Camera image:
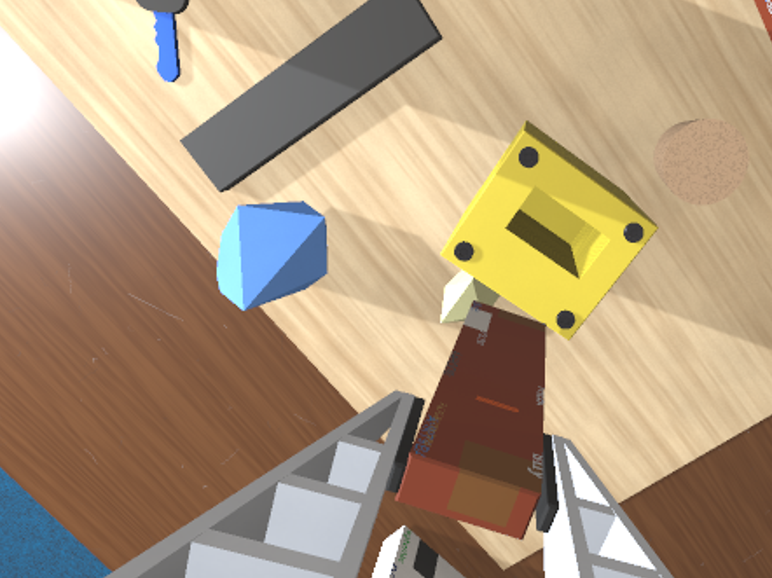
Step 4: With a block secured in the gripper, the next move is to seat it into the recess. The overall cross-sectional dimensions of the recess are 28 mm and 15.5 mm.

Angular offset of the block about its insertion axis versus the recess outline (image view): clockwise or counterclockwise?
counterclockwise
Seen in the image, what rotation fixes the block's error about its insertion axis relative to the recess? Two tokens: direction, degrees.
clockwise 17
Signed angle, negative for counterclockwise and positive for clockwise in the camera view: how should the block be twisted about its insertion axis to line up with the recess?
17°
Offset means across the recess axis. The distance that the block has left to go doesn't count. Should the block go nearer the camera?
Yes
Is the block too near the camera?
No
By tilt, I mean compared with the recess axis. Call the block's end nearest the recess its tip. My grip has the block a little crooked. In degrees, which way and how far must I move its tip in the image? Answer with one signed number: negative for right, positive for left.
2°
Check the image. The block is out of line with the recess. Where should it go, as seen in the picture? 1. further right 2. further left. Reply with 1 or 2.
1
